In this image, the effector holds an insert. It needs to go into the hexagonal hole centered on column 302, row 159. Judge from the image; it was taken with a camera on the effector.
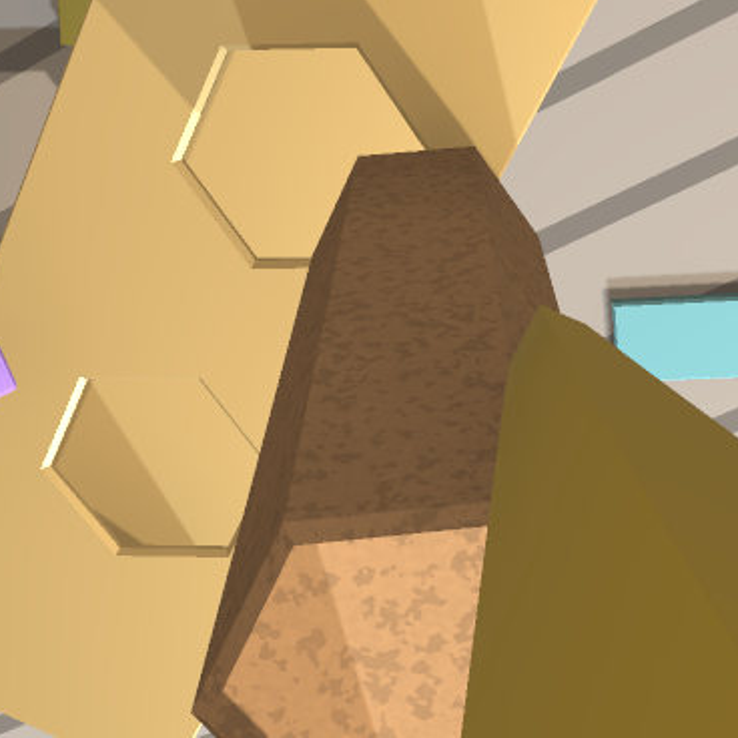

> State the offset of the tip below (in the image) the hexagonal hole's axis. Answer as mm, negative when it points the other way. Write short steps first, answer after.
Tip at (425,243), hexagonal hole at (302,159)
Gap along the axis ≈ 3.8 mm
Pushed straight in, it lands at (429,235)
Its miss has a component of 71.8 px down in the image
Scale that way ≈ 6.1 px/mm
Offset = 71.8 / 6.1 = 11.8 mm
Final answer: +11.8

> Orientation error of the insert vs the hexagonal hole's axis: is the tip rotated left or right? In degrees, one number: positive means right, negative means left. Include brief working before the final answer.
Tip at (425,243)
50 mm back along its center line: (426,381)
If it were straight, that would be at (355,400)
The difference has a component of 70.3 px right
At about 8.57 px/mm, that's 70.3 / 8.57 = 8.2 mm
Its rear end leans asin(8.2 / 50) = 9° that way, so its tip points left
Final answer: -9

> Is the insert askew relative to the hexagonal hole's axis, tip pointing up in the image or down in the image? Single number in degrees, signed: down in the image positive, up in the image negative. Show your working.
Tip at (425,243)
50 mm back along its center line: (426,381)
If it were straight, that would be at (355,400)
The difference has a component of 18.3 px up in the image
At about 7.69 px/mm, that's 18.3 / 7.69 = 2.4 mm
Its rear end leans asin(2.4 / 50) = 3° that way, so its tip points down in the image
Final answer: +3

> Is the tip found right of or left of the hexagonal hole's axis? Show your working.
Tip at (425,243), hexagonal hole at (302,159)
Gap along the axis ≈ 3.8 mm
Pushed straight in, it lands at (429,235)
Its miss has a component of 123.7 px right
Scale that way ≈ 6.35 px/mm
Offset = 123.7 / 6.35 = 19.5 mm
Final answer: right

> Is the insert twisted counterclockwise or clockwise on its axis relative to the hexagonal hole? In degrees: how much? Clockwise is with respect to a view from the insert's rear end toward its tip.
counterclockwise, 1°

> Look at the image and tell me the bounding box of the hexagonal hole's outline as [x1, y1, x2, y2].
[184, 49, 421, 262]

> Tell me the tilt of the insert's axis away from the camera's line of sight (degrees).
19°

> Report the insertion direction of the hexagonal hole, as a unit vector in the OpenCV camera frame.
[0.08, -0.37, 0.92]

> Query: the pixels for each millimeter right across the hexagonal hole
6.4

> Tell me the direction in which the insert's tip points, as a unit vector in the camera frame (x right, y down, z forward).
[-0.08, -0.33, 0.94]

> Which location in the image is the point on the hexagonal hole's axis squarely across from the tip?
(295,167)

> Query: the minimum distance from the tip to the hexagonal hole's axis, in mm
22.8 mm
